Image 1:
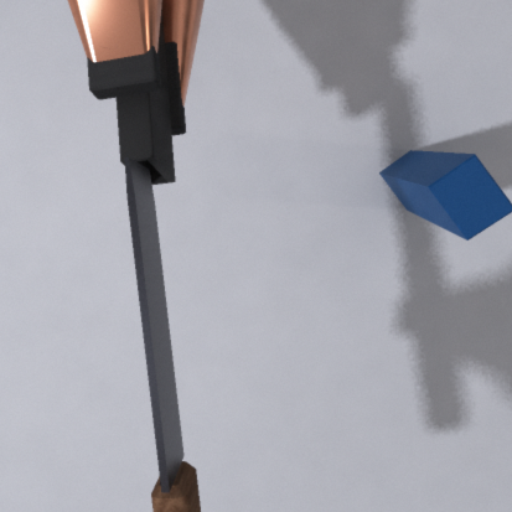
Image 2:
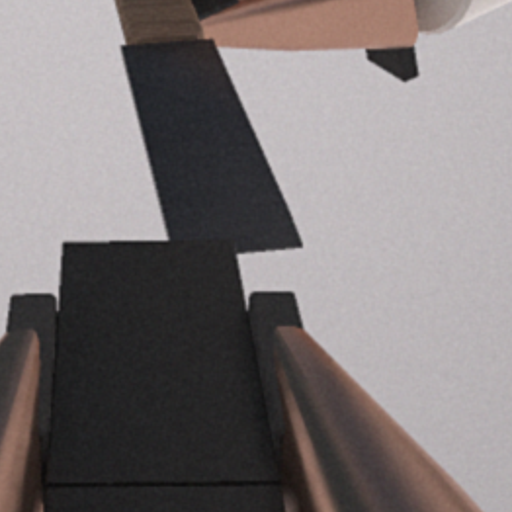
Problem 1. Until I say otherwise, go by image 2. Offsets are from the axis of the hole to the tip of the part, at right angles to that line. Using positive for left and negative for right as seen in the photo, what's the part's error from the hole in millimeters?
-15.1 mm
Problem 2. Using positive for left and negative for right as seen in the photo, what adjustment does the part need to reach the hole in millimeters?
+15.1 mm
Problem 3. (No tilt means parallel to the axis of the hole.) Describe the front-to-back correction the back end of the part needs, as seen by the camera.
Leaning away from the camera
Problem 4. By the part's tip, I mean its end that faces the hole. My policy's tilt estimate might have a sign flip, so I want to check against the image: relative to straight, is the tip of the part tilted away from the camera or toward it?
The tip is tilted away from the camera.
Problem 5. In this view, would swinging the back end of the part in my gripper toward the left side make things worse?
Yes
